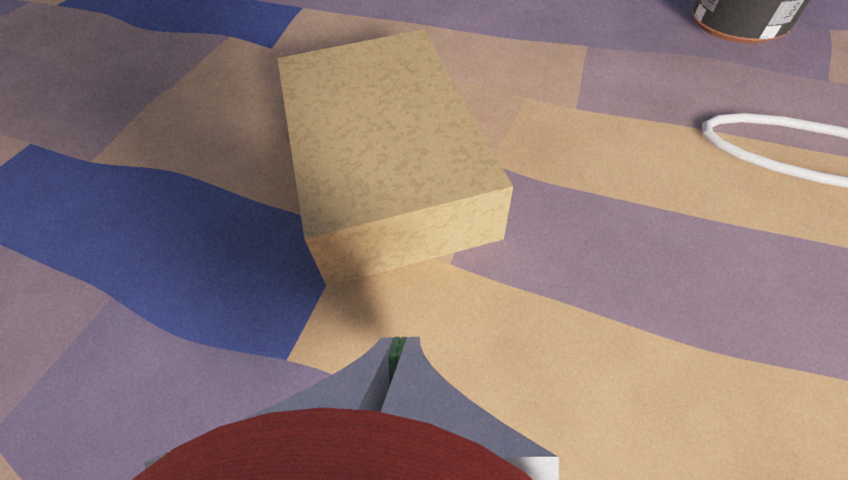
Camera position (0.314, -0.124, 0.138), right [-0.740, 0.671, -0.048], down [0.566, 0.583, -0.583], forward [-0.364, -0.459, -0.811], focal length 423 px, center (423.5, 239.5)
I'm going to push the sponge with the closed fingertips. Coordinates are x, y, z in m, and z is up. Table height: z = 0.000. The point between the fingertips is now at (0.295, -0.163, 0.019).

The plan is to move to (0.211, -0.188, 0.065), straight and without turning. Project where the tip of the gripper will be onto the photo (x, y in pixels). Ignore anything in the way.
(546, 63)

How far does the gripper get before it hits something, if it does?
All the way
